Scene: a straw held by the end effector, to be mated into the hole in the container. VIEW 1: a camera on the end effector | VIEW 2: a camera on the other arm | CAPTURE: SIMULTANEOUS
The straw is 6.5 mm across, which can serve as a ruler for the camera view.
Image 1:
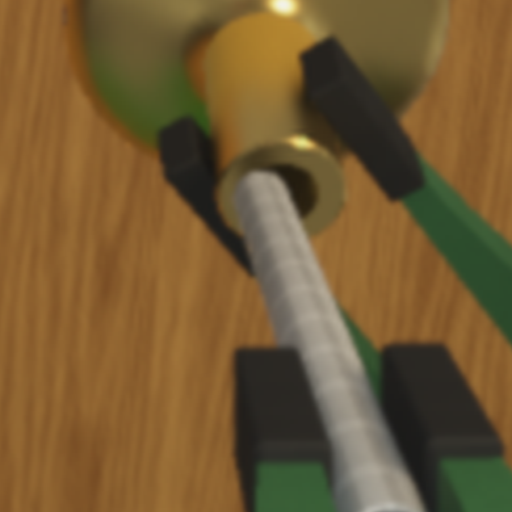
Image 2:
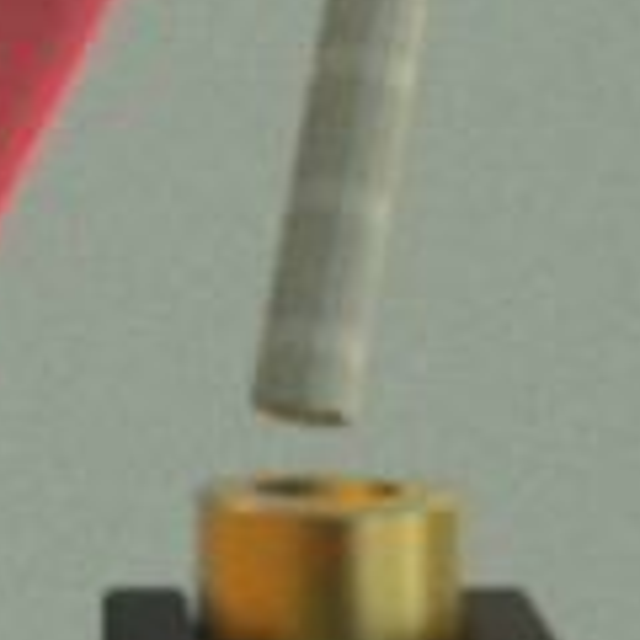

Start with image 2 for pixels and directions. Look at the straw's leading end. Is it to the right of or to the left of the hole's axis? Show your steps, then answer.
Tip at [299, 413], hole at [326, 488]
Gap along the axis ≈ 4.1 mm
Pushed straight in, it lands at [299, 479]
Its miss has a component of 27.5 px left
Scale that way ≈ 16.32 px/mm
Offset = 27.5 / 16.32 = 1.7 mm
=> left
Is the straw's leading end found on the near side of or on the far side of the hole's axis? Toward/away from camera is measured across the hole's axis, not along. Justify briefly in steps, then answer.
Image 2: tip at [299, 413], hole at [326, 488]
Image 1: tip at [260, 197], hole at [282, 194]
Let g be the gap along the axis, d the offset away from image 2's camera, and s the offset to the right in image 2
s ≈ -1.7 mm
In image 2 it looks 4.6 mm out along the axis: 0.99 g + 0.15 d = 4.6
In image 1 it looks 0.0 mm out along the axis: 0.58 g - 0.78 d - 0.24 s = 0.0
Solving: g = 4.1 mm, d = 3.6 mm
=> far side
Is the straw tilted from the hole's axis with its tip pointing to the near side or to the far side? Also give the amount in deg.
near side, 20 degrees
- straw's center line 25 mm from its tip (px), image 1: [279, 251]
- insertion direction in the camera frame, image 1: [-0.02, -0.51, 0.86]
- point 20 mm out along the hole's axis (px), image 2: [328, 160]
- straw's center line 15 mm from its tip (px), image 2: [340, 189]
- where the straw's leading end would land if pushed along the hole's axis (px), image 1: [257, 178]
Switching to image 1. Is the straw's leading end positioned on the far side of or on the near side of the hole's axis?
near side
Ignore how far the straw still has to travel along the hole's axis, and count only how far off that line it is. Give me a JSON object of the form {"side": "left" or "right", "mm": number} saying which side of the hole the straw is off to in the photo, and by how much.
{"side": "left", "mm": 2.7}
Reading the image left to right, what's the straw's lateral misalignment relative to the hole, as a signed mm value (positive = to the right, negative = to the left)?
-2.7 mm
